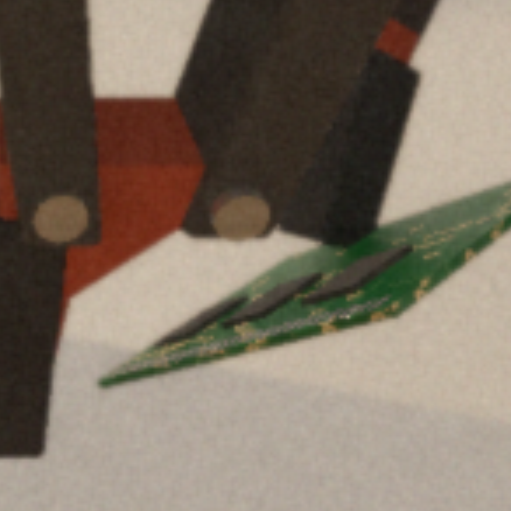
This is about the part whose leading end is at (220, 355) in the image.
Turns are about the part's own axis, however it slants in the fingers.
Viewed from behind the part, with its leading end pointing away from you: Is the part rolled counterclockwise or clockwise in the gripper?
Clockwise

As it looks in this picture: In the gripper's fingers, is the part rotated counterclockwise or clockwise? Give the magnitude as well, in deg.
28° counterclockwise

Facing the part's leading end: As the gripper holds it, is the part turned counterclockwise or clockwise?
Counterclockwise
